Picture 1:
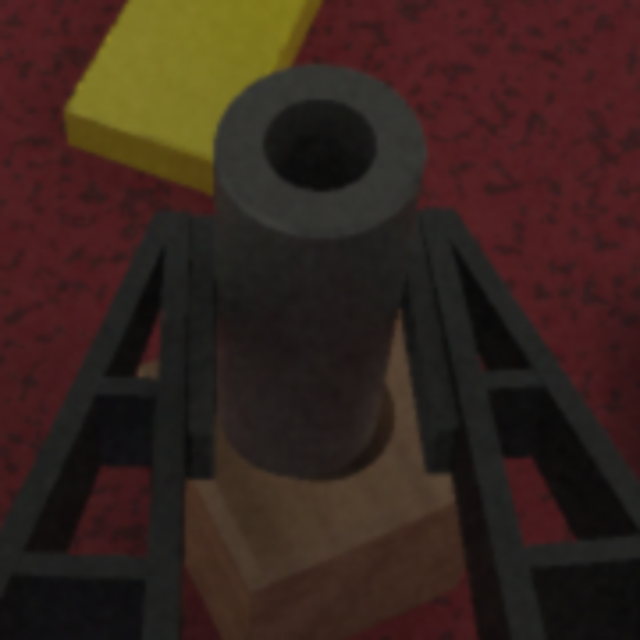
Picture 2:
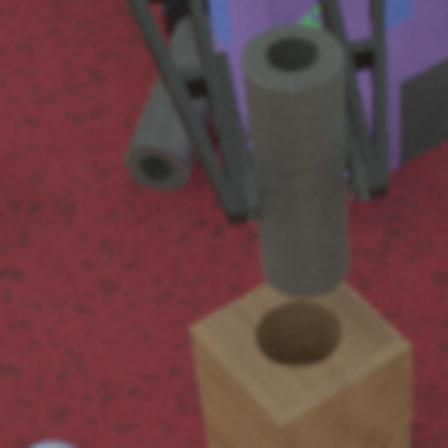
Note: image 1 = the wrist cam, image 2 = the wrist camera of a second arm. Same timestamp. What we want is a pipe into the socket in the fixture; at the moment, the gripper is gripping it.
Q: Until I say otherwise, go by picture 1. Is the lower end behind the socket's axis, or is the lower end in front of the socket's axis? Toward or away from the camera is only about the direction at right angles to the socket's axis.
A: in front
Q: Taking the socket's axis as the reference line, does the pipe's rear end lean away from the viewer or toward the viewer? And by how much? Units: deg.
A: 0°
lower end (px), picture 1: (298,406)
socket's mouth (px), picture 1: (320,414)
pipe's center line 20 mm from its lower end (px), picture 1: (306,315)
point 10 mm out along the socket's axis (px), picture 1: (325,375)
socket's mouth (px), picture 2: (298,333)
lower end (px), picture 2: (305,265)
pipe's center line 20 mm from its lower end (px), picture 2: (300,184)
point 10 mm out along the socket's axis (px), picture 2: (295,297)
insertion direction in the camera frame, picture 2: [0.02, 0.62, 0.78]
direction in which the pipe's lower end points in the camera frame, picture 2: [0.01, 0.62, 0.78]
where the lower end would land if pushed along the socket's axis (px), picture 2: (309,311)
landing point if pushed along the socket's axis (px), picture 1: (293,453)
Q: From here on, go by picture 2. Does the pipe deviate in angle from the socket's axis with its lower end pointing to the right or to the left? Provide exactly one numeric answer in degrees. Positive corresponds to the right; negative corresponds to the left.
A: 0
